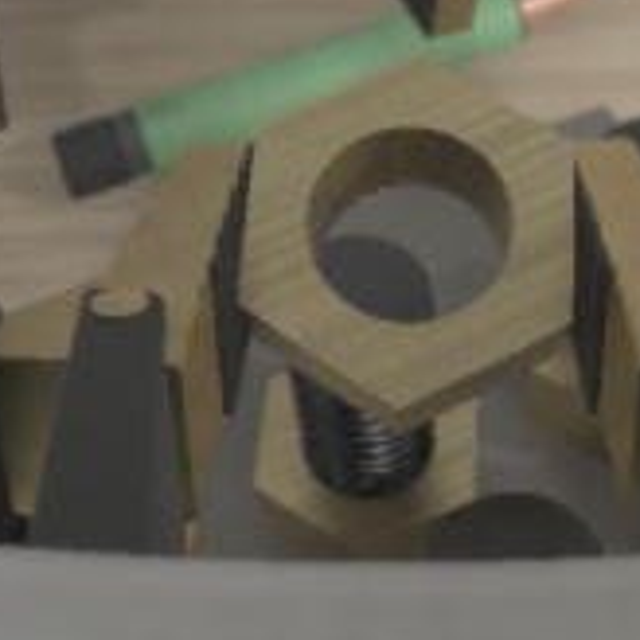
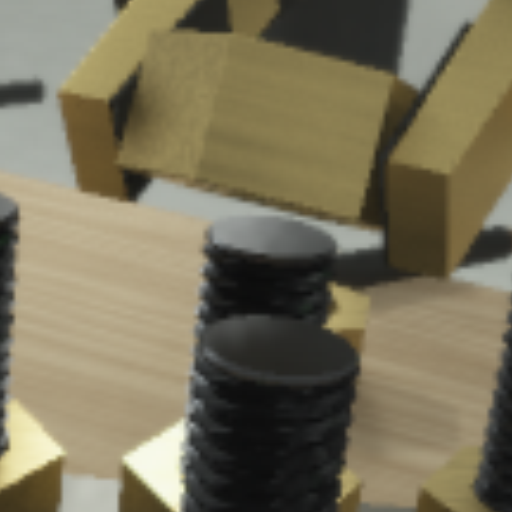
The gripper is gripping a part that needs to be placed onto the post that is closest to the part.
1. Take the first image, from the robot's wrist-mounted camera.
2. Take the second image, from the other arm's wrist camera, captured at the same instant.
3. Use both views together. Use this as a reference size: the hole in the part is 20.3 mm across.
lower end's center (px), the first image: (410, 270)
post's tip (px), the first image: (354, 292)
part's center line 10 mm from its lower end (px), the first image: (409, 243)
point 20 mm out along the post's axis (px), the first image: (345, 189)
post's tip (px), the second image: (279, 344)
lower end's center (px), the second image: (265, 203)
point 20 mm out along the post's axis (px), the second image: (300, 183)
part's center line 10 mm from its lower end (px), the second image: (285, 123)
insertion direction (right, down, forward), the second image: [-0.12, 0.93, 0.34]
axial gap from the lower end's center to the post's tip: 0.0143 m
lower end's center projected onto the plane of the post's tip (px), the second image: (251, 312)
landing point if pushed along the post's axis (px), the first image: (411, 340)
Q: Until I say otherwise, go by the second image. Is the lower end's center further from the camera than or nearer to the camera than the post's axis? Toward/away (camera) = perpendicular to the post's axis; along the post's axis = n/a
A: further
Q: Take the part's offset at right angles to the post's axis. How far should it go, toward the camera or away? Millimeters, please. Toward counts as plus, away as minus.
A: +9.2 mm
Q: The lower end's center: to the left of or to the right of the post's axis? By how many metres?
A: left, 0.0038 m
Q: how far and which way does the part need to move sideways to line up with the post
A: 3.8 mm right
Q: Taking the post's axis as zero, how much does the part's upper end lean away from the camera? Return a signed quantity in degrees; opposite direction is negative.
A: 19
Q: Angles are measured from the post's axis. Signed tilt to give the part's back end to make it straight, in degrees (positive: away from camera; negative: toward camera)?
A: -19°
